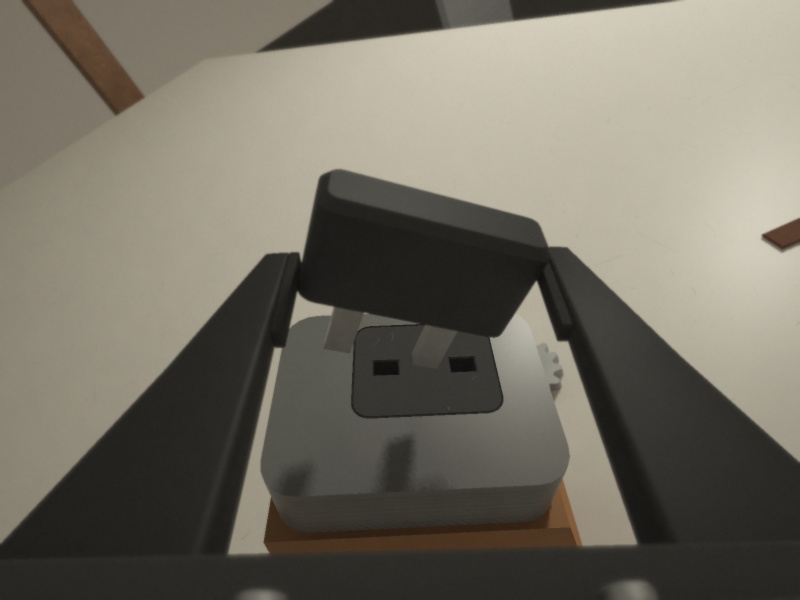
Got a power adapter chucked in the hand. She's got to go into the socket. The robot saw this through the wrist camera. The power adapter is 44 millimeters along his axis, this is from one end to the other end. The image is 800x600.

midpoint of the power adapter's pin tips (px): x=381, y=354
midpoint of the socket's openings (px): x=424, y=365
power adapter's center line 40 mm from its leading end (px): x=435, y=224
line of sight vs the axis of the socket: 38 degrees
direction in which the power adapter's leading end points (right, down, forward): [-0.29, 0.70, 0.65]
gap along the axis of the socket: 0.0173 m
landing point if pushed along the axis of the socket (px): x=384, y=395

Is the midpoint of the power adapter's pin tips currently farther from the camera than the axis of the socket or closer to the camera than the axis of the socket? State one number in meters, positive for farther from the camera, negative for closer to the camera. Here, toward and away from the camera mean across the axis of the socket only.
-0.0097

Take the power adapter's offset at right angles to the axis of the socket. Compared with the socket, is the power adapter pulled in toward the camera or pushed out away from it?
Pulled in

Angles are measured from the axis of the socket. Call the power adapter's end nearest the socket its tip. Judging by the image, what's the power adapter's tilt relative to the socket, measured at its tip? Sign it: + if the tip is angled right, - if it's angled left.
-18°

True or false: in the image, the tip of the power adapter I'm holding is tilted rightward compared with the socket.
False

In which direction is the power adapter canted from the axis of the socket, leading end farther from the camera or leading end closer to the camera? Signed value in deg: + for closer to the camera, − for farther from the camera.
0

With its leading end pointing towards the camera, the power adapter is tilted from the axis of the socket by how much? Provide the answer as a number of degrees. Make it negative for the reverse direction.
0
